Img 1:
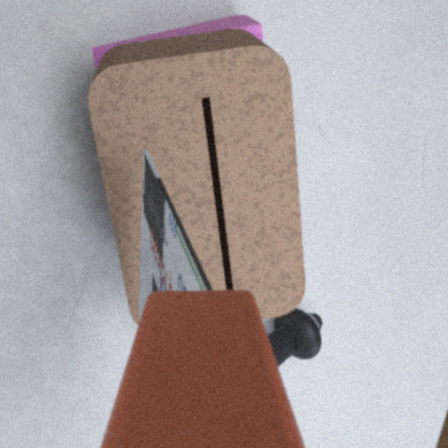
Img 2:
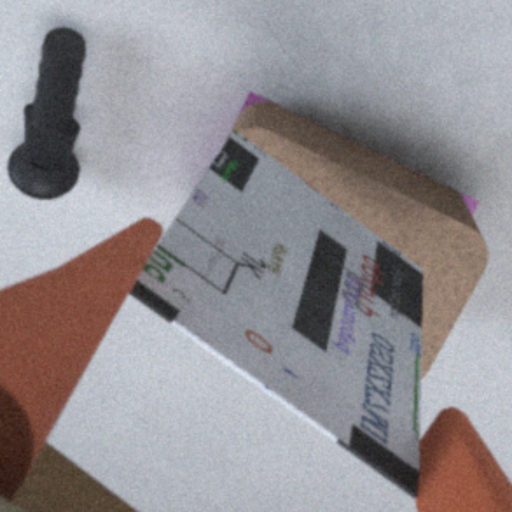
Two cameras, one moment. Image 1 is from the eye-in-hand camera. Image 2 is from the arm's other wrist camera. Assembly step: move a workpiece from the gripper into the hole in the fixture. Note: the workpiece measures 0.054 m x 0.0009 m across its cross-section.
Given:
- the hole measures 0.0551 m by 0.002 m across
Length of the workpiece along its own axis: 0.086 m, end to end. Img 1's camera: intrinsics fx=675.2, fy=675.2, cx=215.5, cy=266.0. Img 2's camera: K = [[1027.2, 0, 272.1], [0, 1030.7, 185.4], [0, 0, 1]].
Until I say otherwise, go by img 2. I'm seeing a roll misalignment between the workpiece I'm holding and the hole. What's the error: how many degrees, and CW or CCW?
11° CW
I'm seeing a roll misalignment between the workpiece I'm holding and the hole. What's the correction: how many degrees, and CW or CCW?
11° CCW
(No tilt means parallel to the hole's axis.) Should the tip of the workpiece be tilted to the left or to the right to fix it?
The tip should be tilted to the left.
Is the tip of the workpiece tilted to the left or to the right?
The tip is tilted to the right.
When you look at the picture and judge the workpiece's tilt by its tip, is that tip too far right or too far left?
The tip is too far right.
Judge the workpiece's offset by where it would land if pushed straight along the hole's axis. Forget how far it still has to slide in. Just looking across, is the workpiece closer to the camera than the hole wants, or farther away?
closer
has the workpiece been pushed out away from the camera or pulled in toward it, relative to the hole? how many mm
pulled in toward the camera, 21 mm
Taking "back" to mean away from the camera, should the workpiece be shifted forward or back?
back
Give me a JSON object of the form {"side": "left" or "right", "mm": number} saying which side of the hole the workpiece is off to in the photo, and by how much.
{"side": "right", "mm": 3}
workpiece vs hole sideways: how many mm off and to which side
3 mm, right
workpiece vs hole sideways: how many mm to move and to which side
3 mm, left
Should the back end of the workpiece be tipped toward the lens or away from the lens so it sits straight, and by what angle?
Toward the lens, 5°
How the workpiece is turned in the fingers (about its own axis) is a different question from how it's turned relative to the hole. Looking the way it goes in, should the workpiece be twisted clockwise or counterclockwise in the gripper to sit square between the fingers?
It should be twisted counterclockwise in the gripper.
